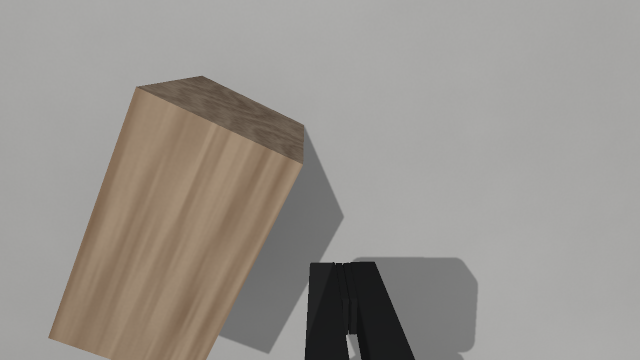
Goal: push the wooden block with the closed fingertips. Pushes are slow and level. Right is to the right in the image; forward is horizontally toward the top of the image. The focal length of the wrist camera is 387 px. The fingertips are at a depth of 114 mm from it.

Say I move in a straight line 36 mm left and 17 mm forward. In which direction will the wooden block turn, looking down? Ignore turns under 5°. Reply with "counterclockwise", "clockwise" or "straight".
straight

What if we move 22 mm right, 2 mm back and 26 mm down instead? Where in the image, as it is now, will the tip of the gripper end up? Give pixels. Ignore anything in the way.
(396, 242)
